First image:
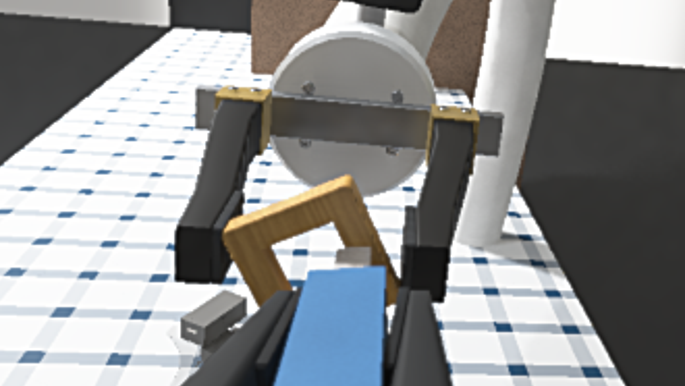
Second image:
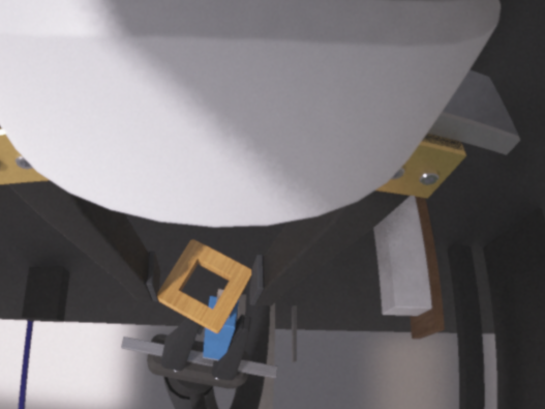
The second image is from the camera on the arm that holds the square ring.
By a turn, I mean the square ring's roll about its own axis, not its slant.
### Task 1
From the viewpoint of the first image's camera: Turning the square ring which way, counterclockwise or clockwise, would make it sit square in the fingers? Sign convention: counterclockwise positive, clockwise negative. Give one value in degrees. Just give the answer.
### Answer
-28
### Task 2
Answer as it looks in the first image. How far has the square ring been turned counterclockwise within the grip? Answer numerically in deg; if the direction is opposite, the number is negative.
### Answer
28
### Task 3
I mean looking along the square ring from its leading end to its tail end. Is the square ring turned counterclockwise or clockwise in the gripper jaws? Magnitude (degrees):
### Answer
28° counterclockwise
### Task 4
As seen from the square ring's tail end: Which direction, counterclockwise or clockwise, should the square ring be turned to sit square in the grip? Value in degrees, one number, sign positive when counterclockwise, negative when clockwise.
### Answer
28
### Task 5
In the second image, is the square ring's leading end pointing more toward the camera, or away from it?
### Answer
away
